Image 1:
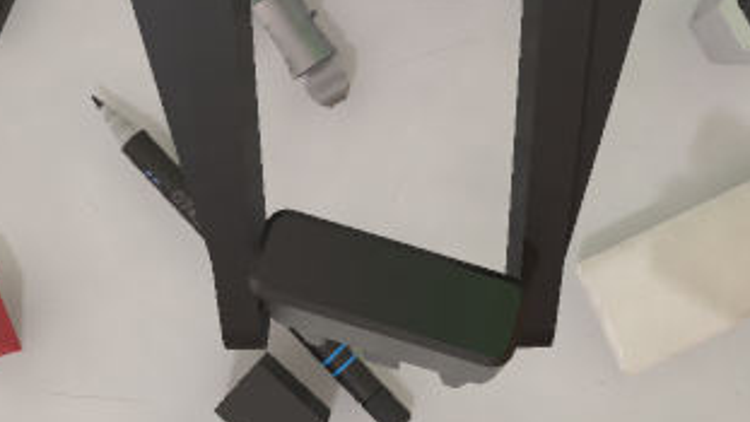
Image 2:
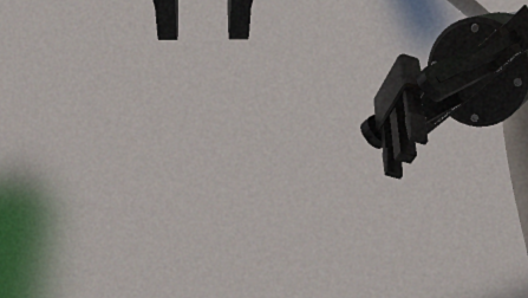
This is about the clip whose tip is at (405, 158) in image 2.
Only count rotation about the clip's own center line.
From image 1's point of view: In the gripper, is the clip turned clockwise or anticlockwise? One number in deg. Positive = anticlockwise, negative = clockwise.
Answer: -18
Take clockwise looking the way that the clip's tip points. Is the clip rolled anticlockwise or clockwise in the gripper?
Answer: Clockwise
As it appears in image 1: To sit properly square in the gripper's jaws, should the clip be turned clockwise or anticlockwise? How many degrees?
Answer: 18 deg anticlockwise
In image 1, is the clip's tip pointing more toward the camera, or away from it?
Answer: Away
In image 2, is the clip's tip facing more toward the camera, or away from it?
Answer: Toward
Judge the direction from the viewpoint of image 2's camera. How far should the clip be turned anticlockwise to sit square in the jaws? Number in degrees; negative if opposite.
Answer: -18
